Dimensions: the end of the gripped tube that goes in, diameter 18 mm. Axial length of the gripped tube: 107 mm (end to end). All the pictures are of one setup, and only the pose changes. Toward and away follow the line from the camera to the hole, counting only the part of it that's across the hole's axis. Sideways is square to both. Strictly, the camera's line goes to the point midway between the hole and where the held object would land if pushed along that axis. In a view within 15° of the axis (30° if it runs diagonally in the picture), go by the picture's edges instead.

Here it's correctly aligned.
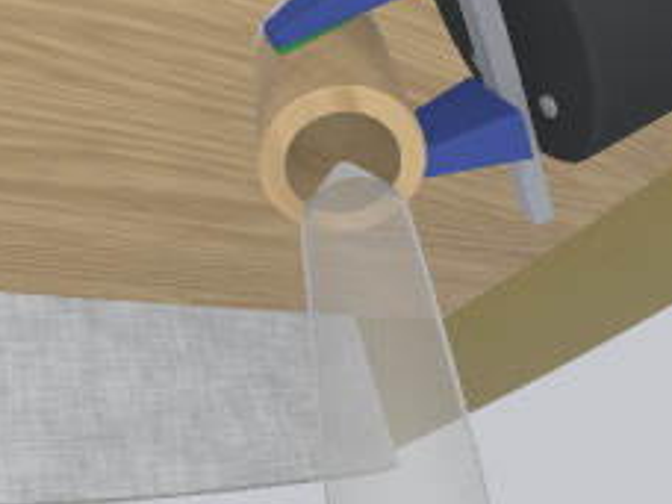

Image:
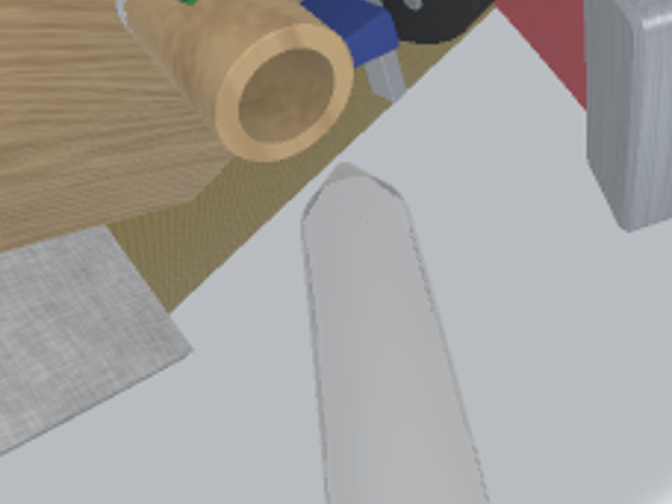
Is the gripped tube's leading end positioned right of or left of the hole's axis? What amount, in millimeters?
2.2 mm left
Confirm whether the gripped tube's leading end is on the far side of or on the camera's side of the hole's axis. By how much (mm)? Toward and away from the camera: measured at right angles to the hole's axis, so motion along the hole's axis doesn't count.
2.8 mm to the far side
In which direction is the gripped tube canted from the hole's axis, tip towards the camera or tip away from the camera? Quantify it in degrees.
24 degrees away
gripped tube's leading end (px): (345, 172)
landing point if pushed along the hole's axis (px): (286, 112)
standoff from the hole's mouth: 21.0 mm

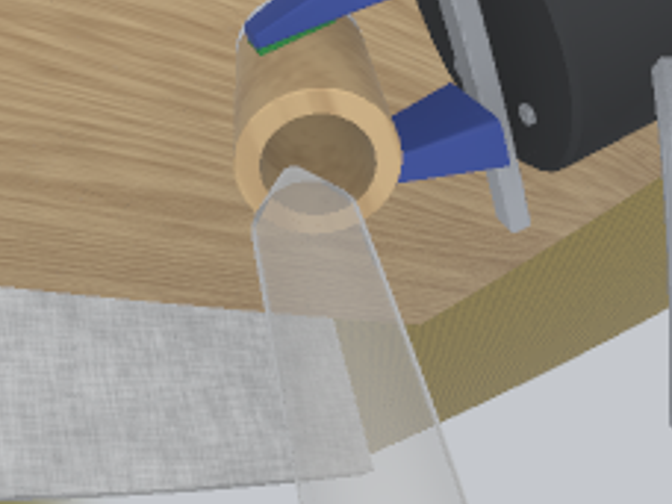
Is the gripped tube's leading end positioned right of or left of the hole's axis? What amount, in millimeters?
4.9 mm left
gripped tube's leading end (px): (292, 177)
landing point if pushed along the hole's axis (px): (291, 166)
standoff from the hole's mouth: 3.8 mm

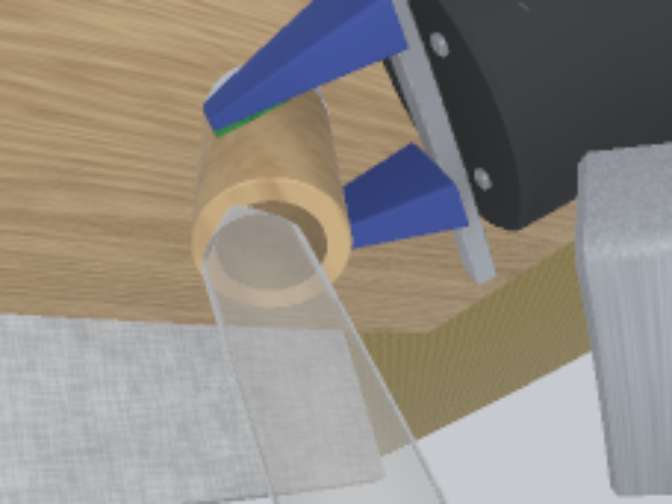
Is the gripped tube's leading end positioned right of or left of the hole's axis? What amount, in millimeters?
6.4 mm left
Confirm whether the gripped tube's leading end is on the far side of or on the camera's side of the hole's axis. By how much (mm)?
10.0 mm to the camera's side
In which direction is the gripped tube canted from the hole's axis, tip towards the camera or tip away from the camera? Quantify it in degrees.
5 degrees away
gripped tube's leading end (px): (236, 216)
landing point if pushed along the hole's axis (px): (237, 204)
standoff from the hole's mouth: 3.6 mm

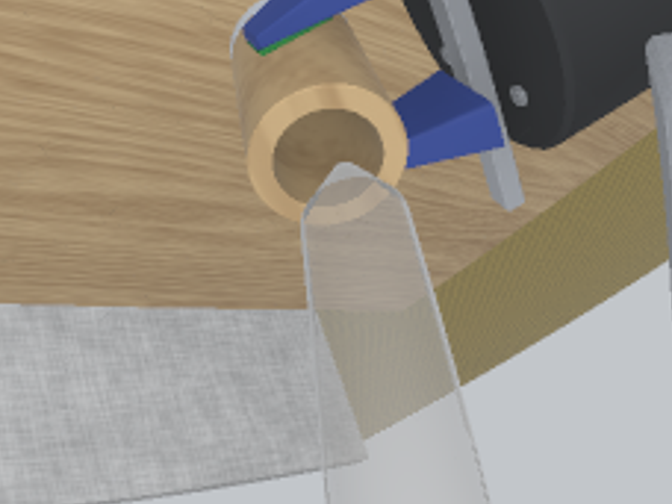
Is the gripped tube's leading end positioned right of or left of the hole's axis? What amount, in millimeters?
2.0 mm right
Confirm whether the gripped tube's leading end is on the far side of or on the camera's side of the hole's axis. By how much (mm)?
1.5 mm to the camera's side
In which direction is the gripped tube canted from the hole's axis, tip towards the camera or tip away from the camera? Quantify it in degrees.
1 degree away
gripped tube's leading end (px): (345, 172)
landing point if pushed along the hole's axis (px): (336, 149)
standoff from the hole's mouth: 8.5 mm

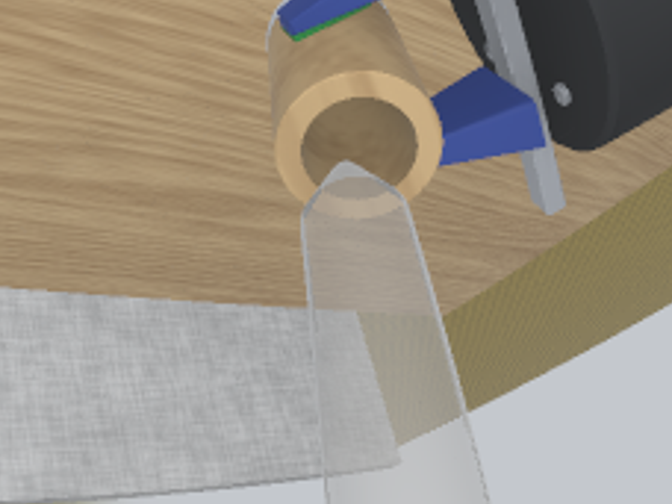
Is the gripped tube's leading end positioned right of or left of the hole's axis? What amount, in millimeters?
3.5 mm left
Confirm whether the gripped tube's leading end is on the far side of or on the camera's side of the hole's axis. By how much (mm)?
1.5 mm to the far side
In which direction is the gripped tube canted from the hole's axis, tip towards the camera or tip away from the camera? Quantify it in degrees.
0 degrees
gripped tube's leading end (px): (345, 171)
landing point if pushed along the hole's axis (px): (342, 161)
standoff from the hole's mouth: 3.8 mm

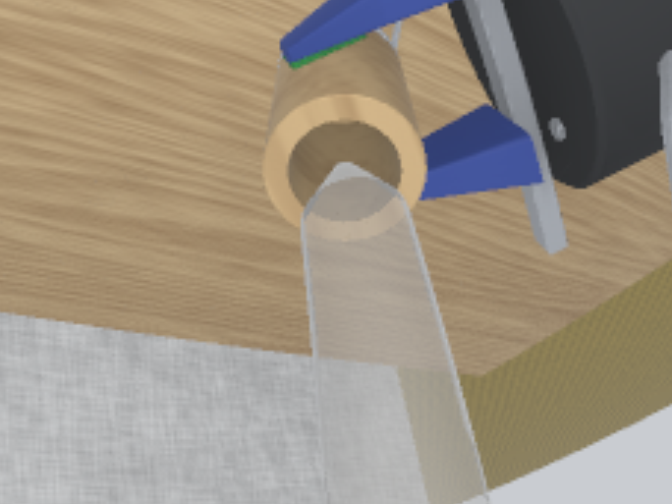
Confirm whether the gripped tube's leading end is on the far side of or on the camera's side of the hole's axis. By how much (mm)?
3.0 mm to the camera's side
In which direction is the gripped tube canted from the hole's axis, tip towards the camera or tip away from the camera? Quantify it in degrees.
5 degrees towards
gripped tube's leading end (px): (345, 172)
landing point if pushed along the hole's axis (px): (344, 157)
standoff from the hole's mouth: 6.1 mm

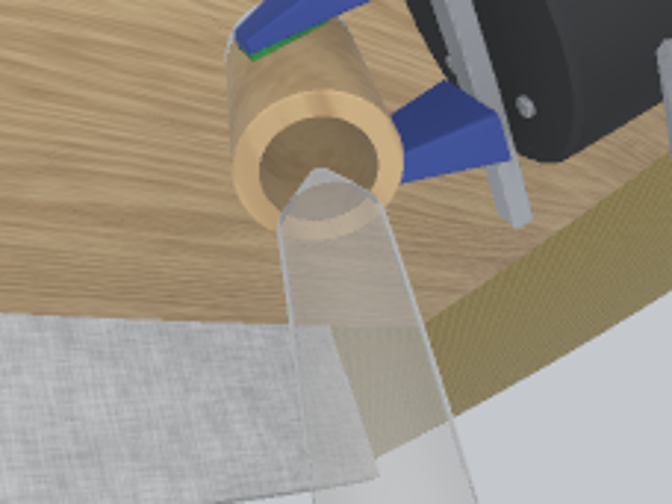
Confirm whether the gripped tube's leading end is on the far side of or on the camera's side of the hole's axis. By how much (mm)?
1.5 mm to the far side
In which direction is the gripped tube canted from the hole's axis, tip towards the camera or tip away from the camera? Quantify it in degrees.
0 degrees
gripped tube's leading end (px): (320, 178)
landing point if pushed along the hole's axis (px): (320, 177)
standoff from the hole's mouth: 0.2 mm
